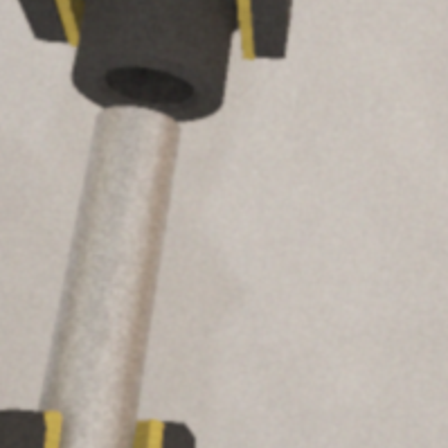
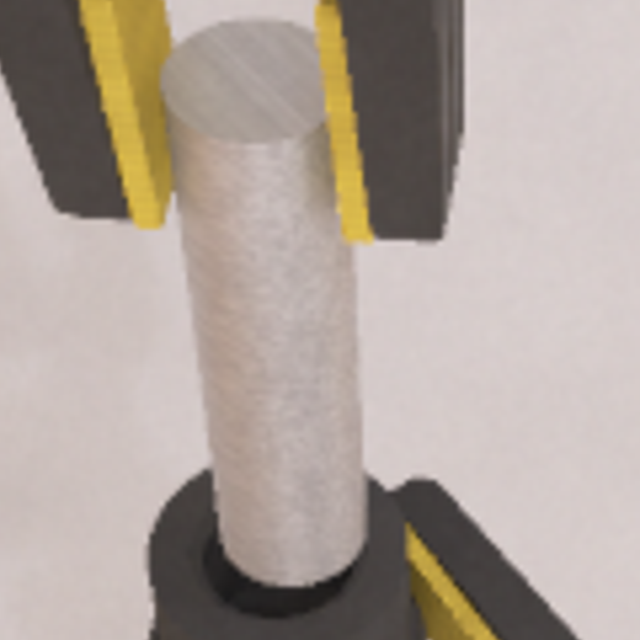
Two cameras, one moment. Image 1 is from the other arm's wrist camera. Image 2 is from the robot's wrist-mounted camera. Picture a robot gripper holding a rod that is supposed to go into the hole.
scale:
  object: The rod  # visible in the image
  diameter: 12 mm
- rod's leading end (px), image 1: (138, 125)
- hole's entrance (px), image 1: (148, 90)
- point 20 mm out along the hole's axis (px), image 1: (126, 218)
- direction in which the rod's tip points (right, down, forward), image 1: [0.05, -0.92, 0.39]
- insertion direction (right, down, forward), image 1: [0.05, -0.92, 0.39]
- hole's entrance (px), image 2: (279, 549)
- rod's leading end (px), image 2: (293, 526)
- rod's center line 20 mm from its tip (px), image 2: (280, 373)
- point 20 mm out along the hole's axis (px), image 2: (265, 404)
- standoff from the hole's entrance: 7.0 mm
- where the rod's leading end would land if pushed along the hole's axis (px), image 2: (297, 574)
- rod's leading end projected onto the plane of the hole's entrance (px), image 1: (146, 81)
